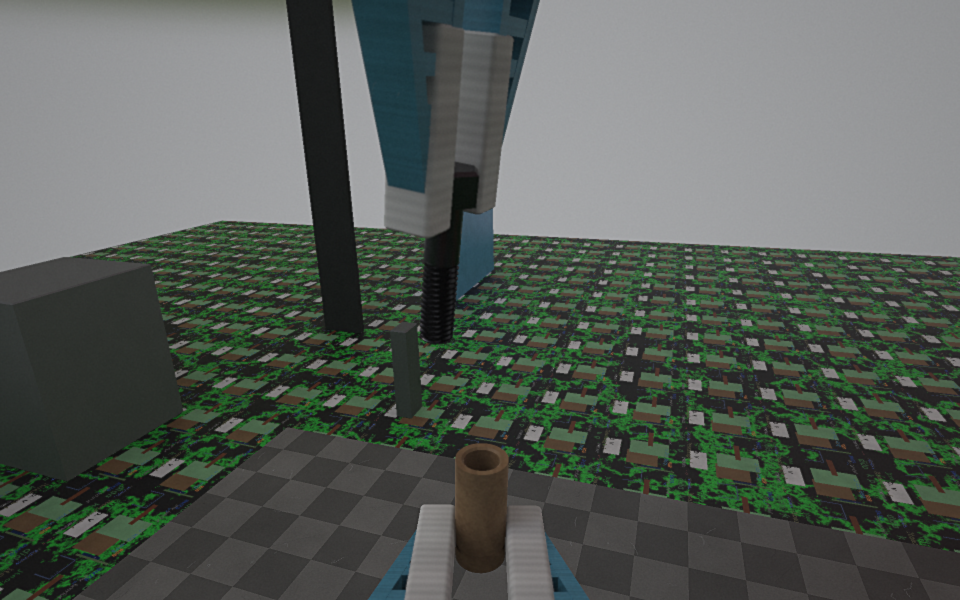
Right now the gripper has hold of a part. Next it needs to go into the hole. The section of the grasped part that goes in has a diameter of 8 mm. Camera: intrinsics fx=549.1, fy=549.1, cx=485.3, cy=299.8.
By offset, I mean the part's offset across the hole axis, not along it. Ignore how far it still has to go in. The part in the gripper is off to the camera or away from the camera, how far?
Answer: Away from the camera, 5.7 mm.

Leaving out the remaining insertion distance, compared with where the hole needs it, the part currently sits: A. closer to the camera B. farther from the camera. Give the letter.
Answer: B

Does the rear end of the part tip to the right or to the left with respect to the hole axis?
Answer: right

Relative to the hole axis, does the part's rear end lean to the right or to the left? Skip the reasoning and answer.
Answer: right

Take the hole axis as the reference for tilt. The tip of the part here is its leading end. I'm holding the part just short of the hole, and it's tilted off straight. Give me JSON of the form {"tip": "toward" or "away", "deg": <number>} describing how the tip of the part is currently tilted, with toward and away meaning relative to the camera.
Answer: {"tip": "away", "deg": 6}

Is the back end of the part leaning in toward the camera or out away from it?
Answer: toward

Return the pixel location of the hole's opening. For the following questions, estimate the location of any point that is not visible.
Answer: (481, 458)

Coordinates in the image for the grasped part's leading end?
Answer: (436, 337)

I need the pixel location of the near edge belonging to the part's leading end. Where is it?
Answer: (435, 345)

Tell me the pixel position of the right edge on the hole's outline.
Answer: (500, 458)

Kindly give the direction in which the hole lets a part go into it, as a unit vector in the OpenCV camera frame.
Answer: [-0.02, 0.95, 0.32]

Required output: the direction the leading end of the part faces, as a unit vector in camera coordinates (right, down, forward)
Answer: [-0.10, 0.91, 0.41]

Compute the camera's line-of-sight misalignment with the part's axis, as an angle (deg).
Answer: 61

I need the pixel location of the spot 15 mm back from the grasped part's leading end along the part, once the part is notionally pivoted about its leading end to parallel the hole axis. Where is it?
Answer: (435, 274)

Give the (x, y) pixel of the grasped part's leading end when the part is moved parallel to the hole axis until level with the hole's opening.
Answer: (437, 445)
